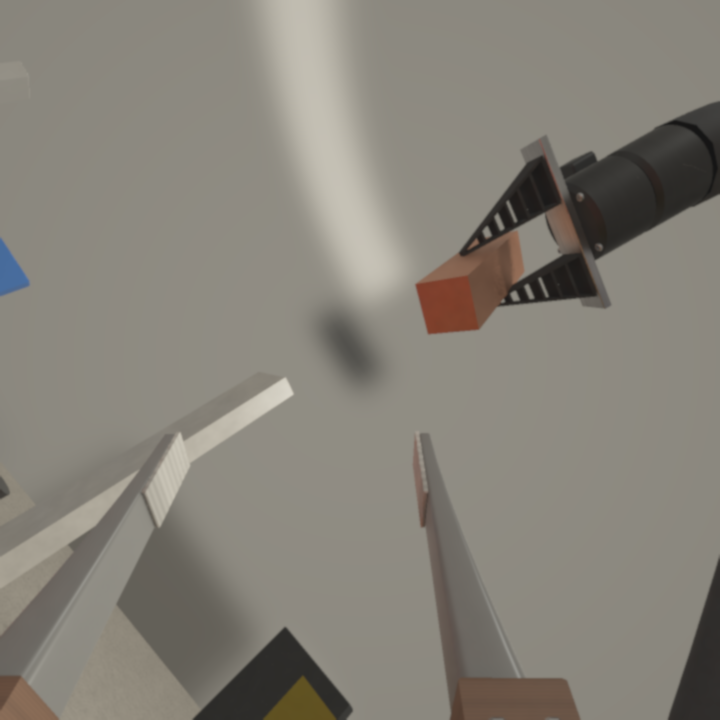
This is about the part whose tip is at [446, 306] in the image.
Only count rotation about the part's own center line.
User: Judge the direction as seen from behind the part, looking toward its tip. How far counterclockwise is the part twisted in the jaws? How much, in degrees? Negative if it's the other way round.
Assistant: 12
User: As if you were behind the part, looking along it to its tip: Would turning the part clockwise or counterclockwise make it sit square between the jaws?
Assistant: Clockwise
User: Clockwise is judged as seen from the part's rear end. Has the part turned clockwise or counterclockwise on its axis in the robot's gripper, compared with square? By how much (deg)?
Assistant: Counterclockwise, 12°
